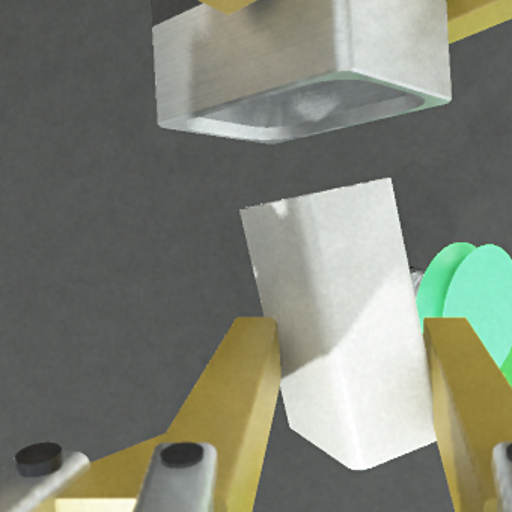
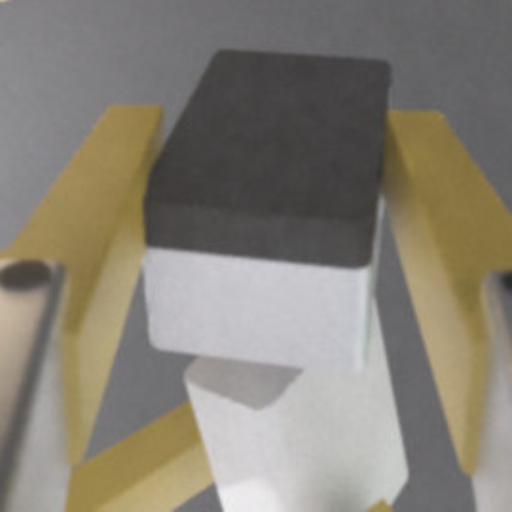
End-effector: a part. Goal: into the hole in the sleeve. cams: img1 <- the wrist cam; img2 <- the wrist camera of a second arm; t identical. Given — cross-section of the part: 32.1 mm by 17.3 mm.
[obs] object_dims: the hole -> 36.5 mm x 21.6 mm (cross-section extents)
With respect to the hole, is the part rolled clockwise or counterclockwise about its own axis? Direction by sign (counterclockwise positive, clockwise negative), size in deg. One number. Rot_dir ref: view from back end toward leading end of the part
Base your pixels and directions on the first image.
26
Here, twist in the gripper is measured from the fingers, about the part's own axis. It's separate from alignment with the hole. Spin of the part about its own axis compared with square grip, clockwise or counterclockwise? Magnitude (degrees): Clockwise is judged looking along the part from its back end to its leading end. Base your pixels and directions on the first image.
25° clockwise
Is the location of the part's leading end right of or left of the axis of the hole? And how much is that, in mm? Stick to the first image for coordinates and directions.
1 mm right
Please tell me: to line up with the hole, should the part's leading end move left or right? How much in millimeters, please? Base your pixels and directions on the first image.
1 mm left
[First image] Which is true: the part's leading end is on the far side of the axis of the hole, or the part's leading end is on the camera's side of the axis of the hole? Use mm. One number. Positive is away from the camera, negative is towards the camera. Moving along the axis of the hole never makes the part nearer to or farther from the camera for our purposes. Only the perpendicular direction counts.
0
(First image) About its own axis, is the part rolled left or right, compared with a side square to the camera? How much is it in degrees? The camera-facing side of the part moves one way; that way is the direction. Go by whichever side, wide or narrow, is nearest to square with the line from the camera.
22° right
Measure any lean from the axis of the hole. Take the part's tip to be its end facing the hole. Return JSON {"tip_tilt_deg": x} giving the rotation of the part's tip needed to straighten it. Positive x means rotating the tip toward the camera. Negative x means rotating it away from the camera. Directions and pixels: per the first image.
{"tip_tilt_deg": -7}
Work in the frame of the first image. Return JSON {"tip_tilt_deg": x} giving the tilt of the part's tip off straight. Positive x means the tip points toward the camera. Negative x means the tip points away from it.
{"tip_tilt_deg": 7}
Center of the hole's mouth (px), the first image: (301, 114)
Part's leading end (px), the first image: (308, 194)
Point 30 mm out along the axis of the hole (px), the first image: (311, 289)
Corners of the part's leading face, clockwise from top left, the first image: (235, 209), (318, 191), (397, 175), (295, 197)
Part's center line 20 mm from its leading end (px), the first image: (333, 307)
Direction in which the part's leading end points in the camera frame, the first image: [-0.21, -0.97, -0.12]
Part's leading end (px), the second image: (281, 327)
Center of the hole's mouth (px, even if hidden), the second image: (281, 255)
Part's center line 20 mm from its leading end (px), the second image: (304, 421)
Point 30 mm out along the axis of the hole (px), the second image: (283, 397)
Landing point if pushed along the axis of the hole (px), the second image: (280, 258)
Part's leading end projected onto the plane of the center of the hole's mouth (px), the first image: (304, 113)
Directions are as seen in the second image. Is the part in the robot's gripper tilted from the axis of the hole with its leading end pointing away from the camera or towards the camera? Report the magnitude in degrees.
4° away
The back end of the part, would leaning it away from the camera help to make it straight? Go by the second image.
Yes
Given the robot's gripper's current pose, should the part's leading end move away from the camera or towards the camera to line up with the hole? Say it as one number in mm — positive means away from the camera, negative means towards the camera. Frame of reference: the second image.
1
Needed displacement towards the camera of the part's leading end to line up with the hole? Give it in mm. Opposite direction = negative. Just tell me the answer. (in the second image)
-1
